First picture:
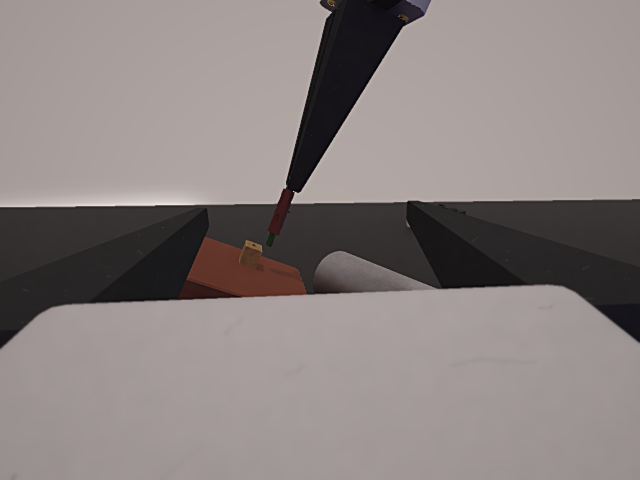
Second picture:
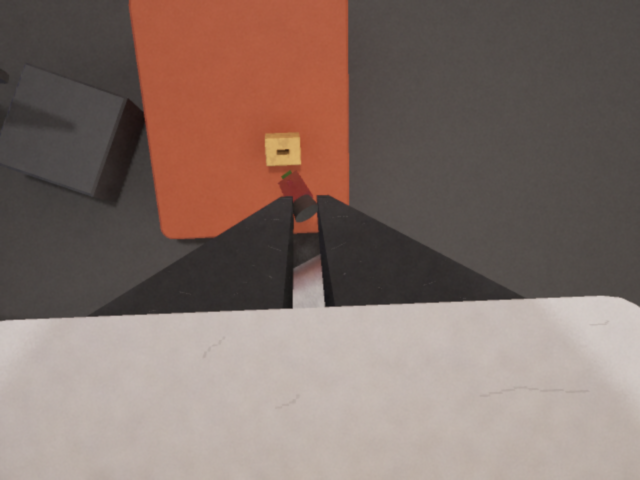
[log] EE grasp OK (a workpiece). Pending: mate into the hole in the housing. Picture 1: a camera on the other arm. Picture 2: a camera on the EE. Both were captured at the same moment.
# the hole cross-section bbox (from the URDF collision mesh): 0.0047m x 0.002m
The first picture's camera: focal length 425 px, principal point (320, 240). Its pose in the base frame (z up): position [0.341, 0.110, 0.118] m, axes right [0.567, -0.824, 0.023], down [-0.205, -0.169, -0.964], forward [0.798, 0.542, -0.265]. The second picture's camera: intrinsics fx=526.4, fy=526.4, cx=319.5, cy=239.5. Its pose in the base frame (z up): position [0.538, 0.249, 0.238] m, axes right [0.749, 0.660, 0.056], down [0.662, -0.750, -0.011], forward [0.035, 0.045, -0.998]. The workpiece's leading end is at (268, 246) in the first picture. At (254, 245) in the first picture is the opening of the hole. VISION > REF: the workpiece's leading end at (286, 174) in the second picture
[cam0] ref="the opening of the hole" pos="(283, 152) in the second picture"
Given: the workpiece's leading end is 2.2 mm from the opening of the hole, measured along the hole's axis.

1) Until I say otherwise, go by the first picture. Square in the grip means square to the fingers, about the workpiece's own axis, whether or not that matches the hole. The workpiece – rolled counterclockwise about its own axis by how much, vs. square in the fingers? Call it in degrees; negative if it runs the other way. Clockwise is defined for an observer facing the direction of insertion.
31

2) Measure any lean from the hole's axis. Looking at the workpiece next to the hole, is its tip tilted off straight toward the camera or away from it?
Its tip is tilted off toward the camera.

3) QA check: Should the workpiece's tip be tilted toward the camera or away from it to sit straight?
The tip should be tilted 6° away from the camera.

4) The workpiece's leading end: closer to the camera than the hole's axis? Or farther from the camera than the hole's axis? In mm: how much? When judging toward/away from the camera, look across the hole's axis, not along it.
1.9 mm farther

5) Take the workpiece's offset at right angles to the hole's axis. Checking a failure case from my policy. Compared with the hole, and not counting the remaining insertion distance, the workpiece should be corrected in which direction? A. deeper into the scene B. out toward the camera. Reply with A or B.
B

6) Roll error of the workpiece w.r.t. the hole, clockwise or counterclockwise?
counterclockwise
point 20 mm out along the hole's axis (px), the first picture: (266, 213)
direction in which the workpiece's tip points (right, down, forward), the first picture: [-0.36, 0.93, 0.08]
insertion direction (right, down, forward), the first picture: [-0.38, 0.90, 0.18]
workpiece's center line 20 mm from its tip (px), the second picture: (294, 188)
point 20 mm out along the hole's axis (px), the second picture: (283, 164)
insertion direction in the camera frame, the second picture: [-0.07, -0.36, 0.93]
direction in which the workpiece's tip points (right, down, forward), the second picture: [-0.18, -0.34, 0.92]
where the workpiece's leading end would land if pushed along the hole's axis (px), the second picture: (286, 173)
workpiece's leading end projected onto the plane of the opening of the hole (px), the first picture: (266, 249)

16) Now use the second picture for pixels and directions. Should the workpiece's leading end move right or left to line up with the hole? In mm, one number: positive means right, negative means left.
-1.1

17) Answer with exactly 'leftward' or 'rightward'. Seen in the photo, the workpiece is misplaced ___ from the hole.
rightward
